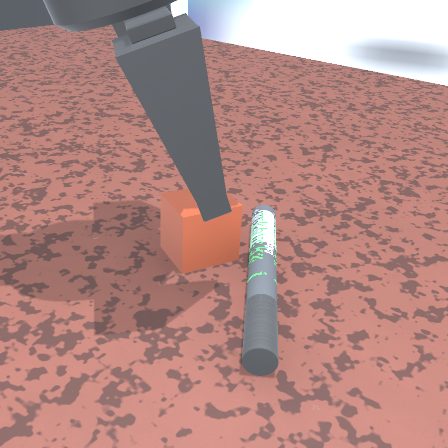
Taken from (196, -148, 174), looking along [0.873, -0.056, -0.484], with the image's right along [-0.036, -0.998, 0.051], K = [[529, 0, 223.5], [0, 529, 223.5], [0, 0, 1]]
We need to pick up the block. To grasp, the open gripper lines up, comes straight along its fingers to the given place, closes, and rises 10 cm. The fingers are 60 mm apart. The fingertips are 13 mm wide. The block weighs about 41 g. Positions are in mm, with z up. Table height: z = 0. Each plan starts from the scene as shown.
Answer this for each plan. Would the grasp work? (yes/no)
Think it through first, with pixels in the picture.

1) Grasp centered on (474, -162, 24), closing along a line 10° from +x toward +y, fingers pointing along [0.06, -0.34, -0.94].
Open fingertips: (207, 195) and (227, 243)
Their height above the table: 24 mm
Way in: clear.
The fingers overlap it by 16 mm from their tips.
Width at the pads: 37 mm
Once gripped, the pads press on it head-on.
Weight: about 41 g
Center of mass: (200, 226)
The pads can hold that.
Answer: yes

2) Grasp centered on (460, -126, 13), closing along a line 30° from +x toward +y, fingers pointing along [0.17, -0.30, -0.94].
Open fingertips: (134, 223) and (179, 271)
Their height above the table: 13 mm
Way in: clear.
Between the pads: nothing. They close 3 mm to the side of it.
Answer: no

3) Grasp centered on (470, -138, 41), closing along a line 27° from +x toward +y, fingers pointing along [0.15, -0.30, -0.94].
Open fingertips: (156, 174) and (200, 216)
Their height above the table: 41 mm
Way in: clear.
Between the pads: nothing. They close 3 mm short of it.
Answer: no
